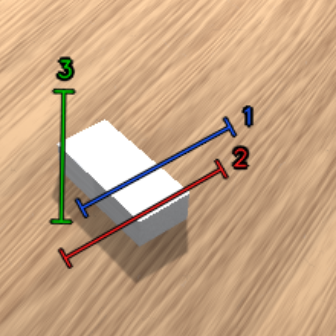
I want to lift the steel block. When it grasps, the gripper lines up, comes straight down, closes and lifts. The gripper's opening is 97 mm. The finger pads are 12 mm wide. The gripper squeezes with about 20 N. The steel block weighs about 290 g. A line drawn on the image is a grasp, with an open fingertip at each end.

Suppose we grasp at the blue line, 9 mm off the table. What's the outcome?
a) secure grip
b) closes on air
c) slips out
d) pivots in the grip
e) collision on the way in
a
